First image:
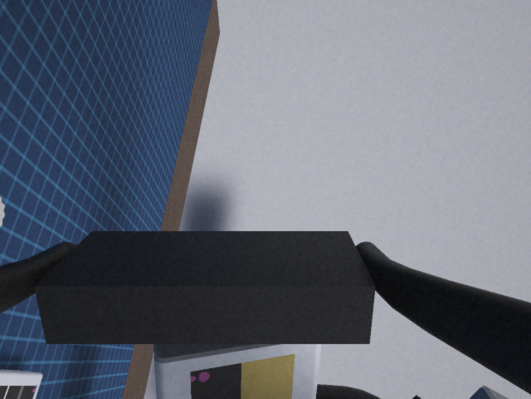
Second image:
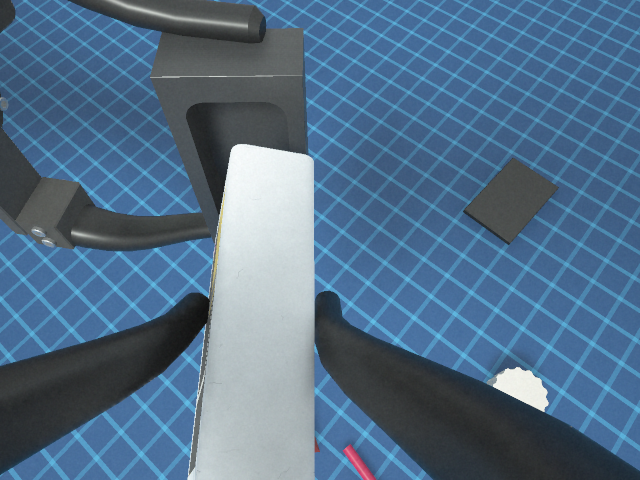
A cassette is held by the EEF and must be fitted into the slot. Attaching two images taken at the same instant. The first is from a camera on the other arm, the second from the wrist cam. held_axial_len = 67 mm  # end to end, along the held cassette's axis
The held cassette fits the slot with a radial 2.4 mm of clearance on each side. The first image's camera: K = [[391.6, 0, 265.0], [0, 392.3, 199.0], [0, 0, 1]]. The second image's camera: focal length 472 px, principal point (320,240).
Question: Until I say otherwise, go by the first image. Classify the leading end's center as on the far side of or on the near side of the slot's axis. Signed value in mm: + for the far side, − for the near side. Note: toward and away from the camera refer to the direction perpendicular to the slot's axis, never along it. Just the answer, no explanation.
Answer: 2.9
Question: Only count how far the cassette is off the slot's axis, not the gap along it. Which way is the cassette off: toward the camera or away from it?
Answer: Away from the camera, 2.9 mm.
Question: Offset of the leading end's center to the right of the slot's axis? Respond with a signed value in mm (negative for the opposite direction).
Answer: 0.4
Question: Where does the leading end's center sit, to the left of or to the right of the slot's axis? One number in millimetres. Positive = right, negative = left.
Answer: 0.4
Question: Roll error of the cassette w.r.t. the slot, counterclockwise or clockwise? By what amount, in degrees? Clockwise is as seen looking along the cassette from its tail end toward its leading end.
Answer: Clockwise, 15.9°
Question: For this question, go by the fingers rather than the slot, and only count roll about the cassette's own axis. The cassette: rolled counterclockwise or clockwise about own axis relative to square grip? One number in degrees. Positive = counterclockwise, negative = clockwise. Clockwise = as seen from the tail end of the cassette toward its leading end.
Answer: -15.9
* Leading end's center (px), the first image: (237,327)
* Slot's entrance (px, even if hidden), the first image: (236,305)
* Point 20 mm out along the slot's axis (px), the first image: (237,363)
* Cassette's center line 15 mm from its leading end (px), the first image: (237,367)
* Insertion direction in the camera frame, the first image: [0.00, -0.95, -0.32]
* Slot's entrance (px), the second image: (249,178)
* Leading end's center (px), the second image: (257,206)
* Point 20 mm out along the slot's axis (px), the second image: (243,241)
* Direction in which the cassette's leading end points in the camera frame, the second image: [-0.01, -0.87, 0.49]
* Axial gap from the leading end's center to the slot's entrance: 9.4 mm
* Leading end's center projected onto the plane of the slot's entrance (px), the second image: (260,177)
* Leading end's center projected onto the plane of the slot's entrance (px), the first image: (237,299)
